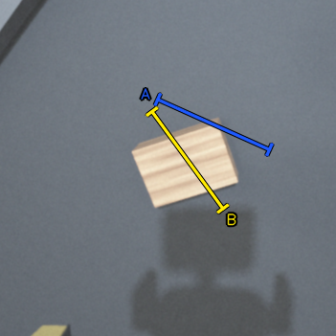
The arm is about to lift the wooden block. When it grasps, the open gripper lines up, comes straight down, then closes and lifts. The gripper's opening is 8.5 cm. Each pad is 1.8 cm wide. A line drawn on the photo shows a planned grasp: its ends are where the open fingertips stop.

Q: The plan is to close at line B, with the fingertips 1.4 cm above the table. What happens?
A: It's held firmly, and lifts cleanly.
